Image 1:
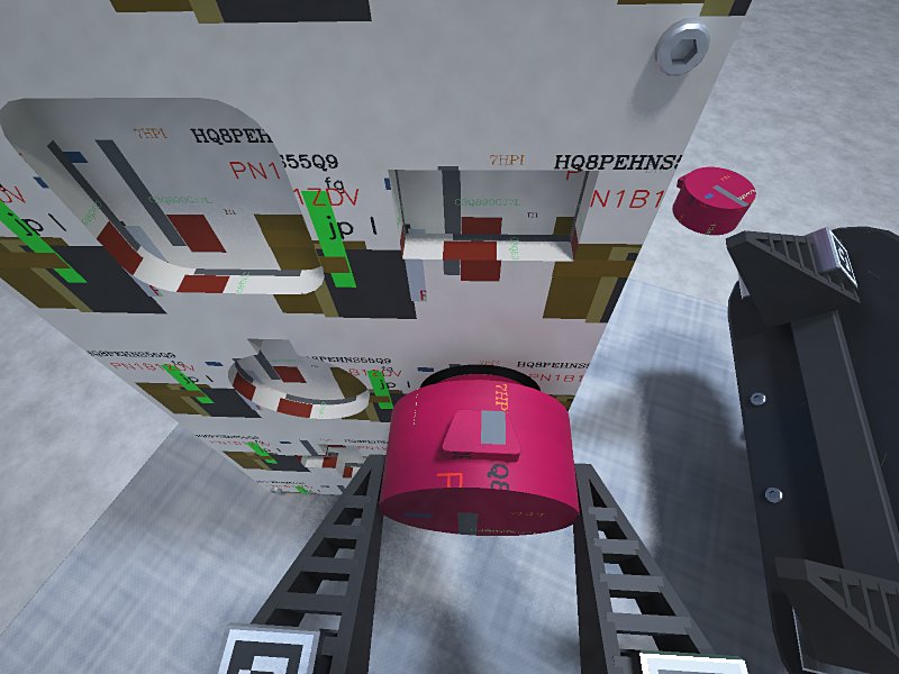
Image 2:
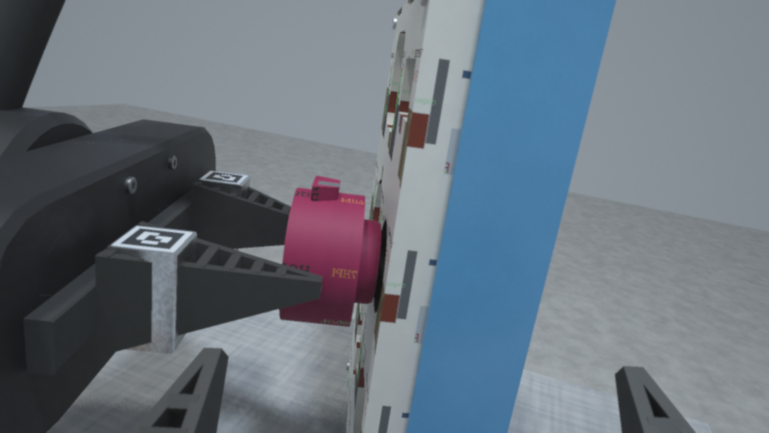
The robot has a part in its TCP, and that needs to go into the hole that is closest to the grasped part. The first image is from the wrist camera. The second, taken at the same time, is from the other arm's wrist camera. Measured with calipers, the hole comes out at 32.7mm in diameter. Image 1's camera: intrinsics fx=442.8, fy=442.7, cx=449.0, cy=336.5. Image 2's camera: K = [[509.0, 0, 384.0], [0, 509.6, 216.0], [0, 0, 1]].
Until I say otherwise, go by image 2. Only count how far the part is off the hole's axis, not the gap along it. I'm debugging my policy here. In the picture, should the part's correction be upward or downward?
Downward
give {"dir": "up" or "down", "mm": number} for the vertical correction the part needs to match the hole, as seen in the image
{"dir": "down", "mm": 1}
